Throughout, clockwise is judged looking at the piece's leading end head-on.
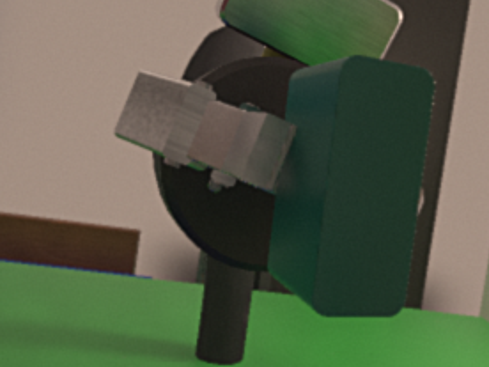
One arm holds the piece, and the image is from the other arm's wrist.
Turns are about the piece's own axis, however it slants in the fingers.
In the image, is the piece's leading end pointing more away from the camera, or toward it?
toward
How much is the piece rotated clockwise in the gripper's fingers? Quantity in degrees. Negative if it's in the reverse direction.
-16
